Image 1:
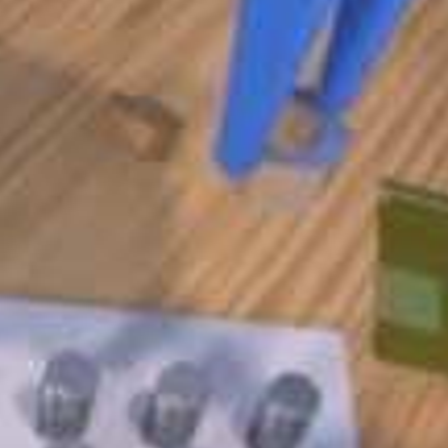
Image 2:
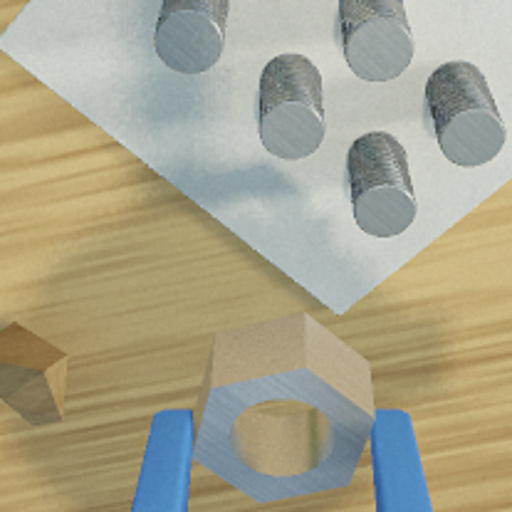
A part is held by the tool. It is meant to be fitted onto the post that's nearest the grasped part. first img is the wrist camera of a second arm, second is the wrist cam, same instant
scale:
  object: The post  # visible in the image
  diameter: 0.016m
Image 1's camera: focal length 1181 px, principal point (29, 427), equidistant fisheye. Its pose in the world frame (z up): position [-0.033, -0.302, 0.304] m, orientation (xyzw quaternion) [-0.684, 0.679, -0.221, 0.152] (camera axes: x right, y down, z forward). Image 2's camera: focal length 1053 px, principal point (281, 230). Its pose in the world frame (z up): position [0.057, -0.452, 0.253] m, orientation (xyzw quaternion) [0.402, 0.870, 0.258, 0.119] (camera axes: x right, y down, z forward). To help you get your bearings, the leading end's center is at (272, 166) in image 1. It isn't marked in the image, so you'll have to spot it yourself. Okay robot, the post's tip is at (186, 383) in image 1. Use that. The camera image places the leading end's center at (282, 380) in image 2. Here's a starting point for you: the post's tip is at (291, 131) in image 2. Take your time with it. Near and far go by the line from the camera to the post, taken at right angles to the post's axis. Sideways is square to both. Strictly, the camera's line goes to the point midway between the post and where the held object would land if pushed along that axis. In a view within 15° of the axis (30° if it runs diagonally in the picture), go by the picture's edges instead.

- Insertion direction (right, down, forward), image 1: [-0.10, 0.51, 0.86]
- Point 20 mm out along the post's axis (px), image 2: (292, 174)
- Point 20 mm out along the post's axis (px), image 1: (202, 342)
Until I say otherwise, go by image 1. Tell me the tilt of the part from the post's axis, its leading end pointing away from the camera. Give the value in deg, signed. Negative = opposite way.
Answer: 0
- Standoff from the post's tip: 87.6 mm
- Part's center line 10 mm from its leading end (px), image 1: (284, 135)
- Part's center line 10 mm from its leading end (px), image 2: (282, 422)
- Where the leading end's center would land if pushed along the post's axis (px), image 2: (282, 132)
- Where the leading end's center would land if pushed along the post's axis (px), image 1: (191, 379)
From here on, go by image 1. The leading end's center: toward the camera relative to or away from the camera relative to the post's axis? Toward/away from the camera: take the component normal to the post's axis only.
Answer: Away
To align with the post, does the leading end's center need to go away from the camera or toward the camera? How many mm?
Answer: 2.1 mm toward
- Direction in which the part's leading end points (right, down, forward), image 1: [-0.10, 0.51, 0.86]
